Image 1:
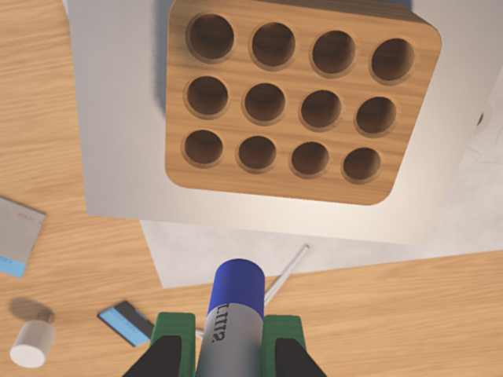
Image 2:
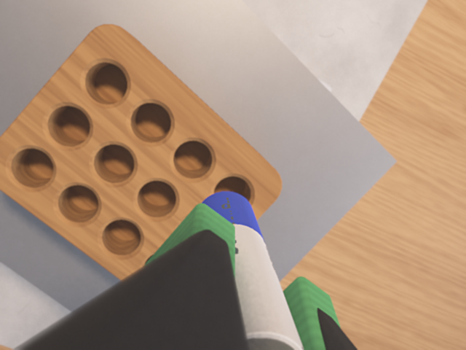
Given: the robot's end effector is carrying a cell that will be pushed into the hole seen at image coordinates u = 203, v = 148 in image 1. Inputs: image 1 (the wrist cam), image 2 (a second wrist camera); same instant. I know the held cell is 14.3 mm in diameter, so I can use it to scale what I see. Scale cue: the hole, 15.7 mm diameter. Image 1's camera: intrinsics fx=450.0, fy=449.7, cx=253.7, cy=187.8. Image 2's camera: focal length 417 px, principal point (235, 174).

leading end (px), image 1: (240, 278)
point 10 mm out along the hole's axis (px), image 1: (201, 161)
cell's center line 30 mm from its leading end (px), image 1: (230, 363)
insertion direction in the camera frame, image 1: [-0.02, -0.54, 0.84]
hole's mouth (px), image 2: (232, 195)
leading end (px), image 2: (224, 217)
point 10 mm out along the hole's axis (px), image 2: (235, 202)
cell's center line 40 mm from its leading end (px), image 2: (246, 327)
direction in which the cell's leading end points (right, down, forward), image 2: [-0.11, -0.33, 0.94]
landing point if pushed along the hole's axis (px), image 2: (209, 164)
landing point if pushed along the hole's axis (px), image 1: (241, 160)

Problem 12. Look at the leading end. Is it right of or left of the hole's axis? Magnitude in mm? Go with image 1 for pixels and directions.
right, 15.8 mm

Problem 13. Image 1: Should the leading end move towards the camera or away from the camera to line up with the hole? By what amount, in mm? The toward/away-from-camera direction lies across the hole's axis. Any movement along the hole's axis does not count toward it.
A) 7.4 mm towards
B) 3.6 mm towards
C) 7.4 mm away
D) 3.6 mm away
B

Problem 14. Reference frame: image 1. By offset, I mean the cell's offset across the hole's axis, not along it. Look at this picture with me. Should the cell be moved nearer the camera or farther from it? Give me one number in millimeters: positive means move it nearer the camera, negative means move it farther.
+3.6 mm

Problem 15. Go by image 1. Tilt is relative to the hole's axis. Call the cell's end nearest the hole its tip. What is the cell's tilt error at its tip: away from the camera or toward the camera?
The tip is off by 5° away from the camera.

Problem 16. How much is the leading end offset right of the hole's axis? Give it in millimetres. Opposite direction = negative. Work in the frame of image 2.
-9.2

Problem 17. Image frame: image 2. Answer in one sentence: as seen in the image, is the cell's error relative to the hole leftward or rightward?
Its error is leftward.

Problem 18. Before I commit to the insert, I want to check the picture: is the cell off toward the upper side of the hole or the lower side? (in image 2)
It's off toward the upper side in the picture.

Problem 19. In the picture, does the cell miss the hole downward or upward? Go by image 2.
It misses upward in the picture.

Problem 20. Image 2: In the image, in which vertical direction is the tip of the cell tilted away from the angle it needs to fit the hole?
Up

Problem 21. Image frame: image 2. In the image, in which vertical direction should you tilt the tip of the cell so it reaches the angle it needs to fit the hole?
Down
